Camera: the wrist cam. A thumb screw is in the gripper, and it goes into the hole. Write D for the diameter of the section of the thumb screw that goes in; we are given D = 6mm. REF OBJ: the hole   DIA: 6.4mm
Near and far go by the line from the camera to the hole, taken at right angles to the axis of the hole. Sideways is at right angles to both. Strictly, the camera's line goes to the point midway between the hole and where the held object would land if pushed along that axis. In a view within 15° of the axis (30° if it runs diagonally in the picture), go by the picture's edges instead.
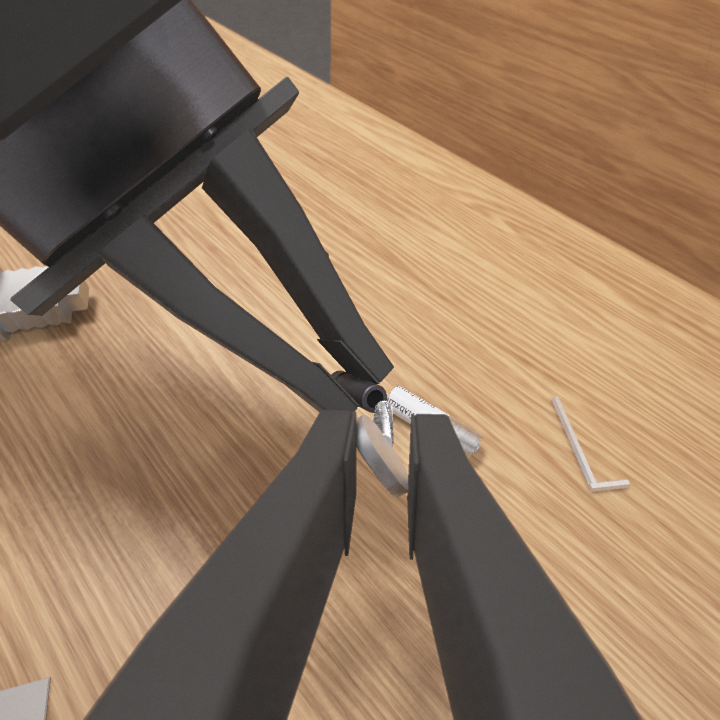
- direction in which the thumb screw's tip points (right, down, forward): [0.07, -0.20, 0.98]
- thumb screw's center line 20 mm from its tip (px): (382, 431)
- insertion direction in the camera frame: [-0.46, -0.15, 0.87]
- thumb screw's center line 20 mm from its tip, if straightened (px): (420, 426)
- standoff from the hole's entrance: 5.6 mm
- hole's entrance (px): (375, 399)
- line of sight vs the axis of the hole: 33 deg
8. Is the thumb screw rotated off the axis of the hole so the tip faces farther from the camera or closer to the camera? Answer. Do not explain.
farther
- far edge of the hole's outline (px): (382, 402)
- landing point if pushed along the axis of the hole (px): (375, 405)
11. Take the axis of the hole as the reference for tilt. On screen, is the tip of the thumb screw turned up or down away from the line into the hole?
up
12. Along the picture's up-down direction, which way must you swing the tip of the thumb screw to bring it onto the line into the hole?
Downward
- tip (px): (384, 409)
